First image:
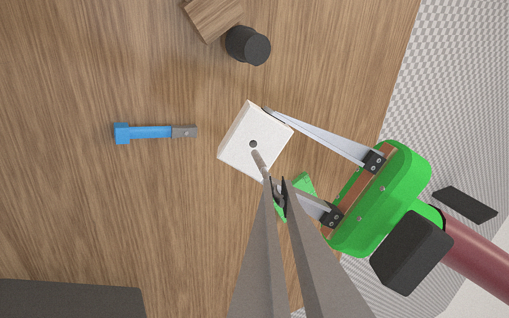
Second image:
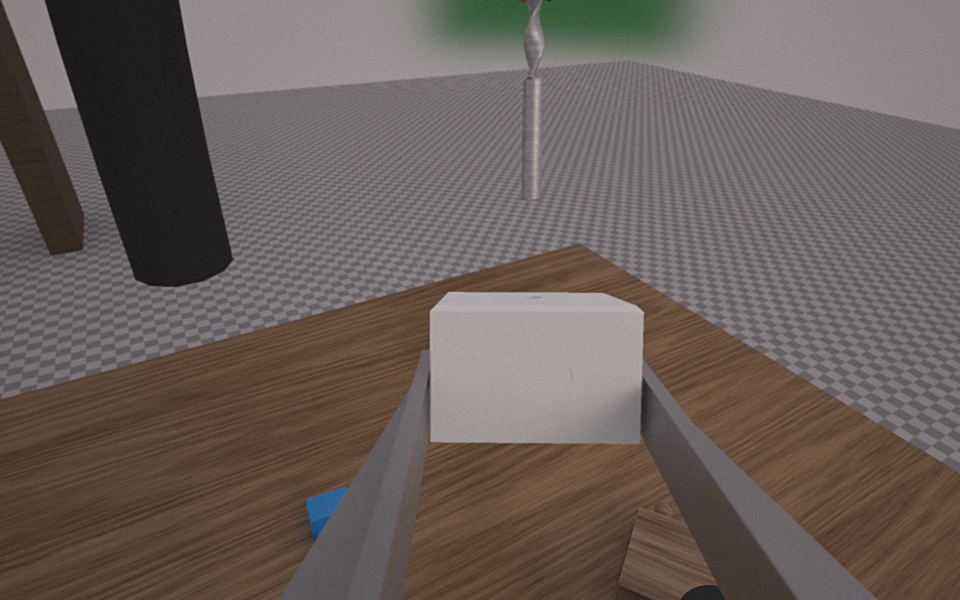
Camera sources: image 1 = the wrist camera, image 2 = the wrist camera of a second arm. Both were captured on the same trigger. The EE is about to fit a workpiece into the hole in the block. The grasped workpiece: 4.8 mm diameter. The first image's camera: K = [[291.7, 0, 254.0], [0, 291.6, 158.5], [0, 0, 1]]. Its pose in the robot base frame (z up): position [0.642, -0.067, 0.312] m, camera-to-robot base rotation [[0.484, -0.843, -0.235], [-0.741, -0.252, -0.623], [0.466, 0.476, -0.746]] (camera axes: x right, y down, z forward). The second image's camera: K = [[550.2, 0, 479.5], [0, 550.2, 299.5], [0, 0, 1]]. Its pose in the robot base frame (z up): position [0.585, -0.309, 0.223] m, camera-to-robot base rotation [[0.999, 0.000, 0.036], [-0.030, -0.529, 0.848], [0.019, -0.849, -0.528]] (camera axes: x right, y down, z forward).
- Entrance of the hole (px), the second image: x=529, y=297
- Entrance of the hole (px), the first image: x=253, y=143
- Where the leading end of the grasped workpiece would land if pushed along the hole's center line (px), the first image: x=251, y=142
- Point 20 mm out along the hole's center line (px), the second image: x=530, y=216
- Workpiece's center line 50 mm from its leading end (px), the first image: x=274, y=189
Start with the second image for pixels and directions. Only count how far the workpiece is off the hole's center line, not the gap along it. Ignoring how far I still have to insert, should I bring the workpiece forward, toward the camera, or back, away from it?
I should bring it forward.
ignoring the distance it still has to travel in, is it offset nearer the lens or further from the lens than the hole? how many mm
further from the lens, 1.3 mm
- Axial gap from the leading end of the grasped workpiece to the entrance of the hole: 23.9 mm
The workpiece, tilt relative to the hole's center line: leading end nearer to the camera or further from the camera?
Further
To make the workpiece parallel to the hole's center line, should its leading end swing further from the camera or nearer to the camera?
Nearer
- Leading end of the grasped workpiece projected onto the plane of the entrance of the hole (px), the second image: x=529, y=296
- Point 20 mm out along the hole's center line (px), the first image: x=255, y=152
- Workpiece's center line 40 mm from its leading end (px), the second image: x=534, y=24
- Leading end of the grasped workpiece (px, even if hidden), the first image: x=254, y=152
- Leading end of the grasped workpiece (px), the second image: x=531, y=200
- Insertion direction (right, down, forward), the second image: [0.00, 1.00, 0.09]
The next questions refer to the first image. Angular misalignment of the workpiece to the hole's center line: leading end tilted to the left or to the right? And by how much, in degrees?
Left, 5°
